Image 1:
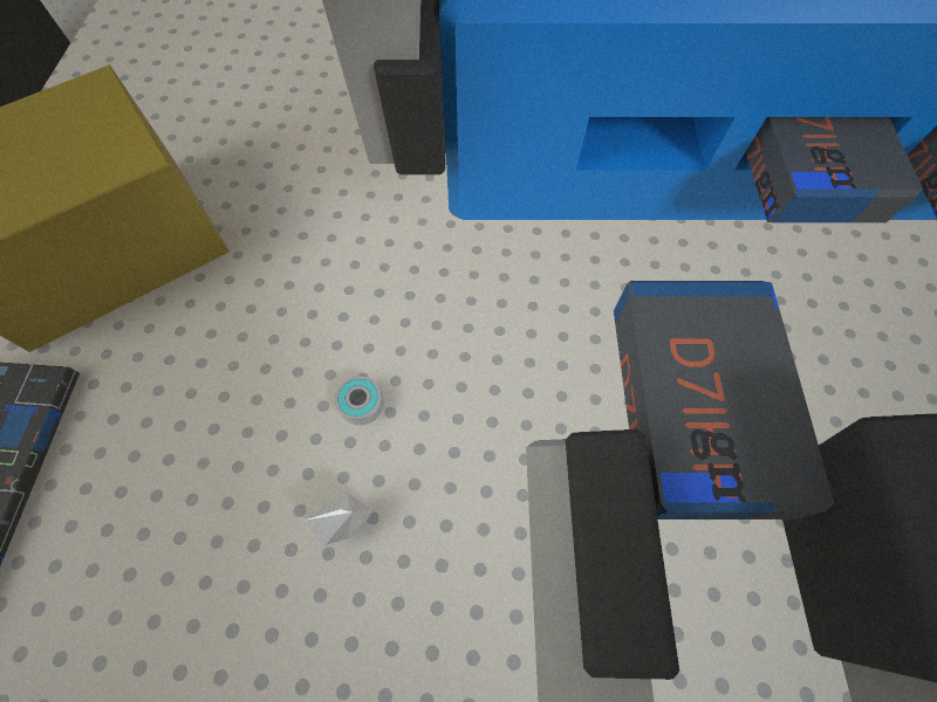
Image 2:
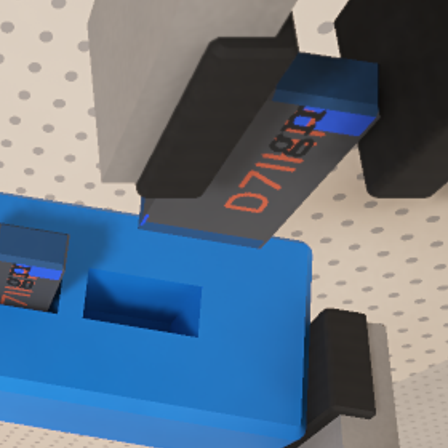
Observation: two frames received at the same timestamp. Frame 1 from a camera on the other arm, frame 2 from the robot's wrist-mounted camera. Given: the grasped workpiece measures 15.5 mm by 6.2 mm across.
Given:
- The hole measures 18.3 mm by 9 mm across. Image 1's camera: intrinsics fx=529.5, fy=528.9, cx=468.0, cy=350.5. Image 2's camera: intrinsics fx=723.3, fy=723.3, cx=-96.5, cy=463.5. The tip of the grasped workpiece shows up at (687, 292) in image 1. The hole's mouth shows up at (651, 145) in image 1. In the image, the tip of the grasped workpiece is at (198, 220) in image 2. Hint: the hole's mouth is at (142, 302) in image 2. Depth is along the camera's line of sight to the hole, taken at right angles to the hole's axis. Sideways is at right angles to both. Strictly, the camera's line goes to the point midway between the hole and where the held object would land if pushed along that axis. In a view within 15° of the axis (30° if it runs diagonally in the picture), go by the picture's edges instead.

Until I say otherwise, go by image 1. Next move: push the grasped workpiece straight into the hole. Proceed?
Yes. It's lined up and straight, so guide it straight in.
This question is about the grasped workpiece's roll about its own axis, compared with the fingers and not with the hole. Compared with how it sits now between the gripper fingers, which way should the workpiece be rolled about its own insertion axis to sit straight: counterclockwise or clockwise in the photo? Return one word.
counterclockwise
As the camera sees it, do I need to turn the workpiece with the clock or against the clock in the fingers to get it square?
against
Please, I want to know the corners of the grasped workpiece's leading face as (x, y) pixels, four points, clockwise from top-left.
(631, 280), (760, 280), (740, 302), (620, 302)
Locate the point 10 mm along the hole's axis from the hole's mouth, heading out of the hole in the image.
(662, 204)
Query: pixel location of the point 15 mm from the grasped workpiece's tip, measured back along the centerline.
(713, 418)
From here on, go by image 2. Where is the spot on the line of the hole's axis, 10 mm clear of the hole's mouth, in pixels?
(165, 270)
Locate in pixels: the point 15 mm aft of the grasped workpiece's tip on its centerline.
(255, 140)
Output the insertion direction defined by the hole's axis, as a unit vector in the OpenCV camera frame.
[-0.01, 0.25, 0.97]
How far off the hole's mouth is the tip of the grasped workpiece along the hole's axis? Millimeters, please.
23.2 mm
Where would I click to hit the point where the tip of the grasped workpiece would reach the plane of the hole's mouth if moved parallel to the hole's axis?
(138, 305)
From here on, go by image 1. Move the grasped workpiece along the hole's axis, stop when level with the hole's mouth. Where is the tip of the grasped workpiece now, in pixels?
(656, 141)
